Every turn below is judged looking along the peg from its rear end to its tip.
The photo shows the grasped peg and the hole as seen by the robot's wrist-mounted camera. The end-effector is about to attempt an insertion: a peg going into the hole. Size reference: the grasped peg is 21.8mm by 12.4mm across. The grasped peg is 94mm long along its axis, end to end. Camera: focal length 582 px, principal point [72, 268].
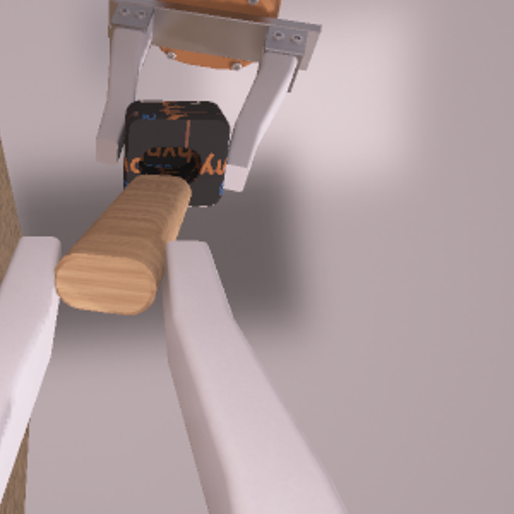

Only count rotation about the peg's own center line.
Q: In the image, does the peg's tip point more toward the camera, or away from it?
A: Away
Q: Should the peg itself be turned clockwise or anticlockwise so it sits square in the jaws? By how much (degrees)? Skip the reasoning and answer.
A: 1° anticlockwise
